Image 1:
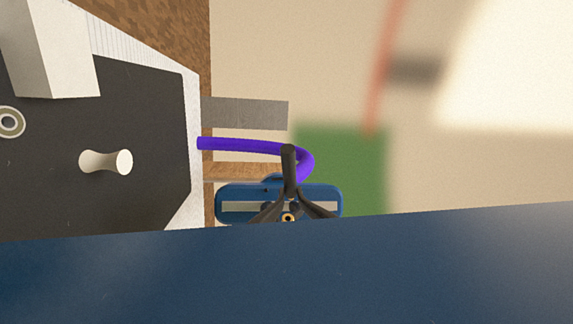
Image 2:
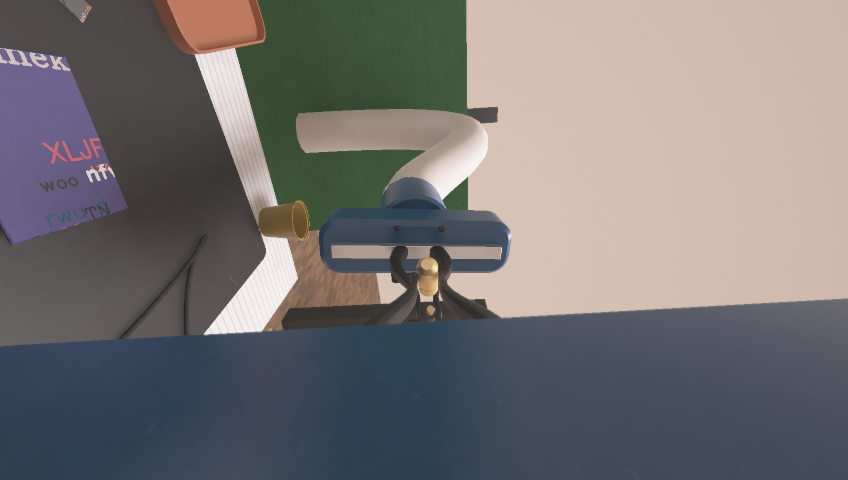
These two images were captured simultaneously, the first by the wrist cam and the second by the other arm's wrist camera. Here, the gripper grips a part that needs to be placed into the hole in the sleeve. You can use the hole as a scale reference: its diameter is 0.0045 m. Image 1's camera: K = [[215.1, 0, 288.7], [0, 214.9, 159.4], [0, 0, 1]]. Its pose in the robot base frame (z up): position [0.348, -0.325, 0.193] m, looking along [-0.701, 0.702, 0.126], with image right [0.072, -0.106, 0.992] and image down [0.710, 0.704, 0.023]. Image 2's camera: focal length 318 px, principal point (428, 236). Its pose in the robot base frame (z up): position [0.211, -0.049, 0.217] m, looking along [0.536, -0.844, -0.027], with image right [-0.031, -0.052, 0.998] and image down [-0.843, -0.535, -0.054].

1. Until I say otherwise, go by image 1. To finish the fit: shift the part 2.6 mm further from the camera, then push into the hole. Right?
Not yet. That move goes the wrong way. Tilt the part's back end 7° to the right, pivoting on its tip. Move the part 2.6 mm nearer to the camera. Then push it straight in.
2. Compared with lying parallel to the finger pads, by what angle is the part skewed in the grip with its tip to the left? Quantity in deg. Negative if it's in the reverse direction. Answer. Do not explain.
0
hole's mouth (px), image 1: (287, 218)
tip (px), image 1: (291, 197)
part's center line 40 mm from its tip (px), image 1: (287, 154)
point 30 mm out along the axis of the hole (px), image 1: (291, 193)
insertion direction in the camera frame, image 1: [-0.08, 0.70, 0.71]
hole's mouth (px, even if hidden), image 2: (428, 288)
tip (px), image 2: (430, 309)
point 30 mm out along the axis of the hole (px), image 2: (429, 309)
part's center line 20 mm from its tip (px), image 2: (426, 320)
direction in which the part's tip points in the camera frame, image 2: [0.10, -0.53, -0.84]
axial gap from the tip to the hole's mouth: 21.7 mm
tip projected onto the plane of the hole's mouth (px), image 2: (429, 292)
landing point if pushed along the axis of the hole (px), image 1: (288, 215)
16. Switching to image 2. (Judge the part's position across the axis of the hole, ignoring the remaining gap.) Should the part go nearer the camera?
No
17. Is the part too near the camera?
Yes
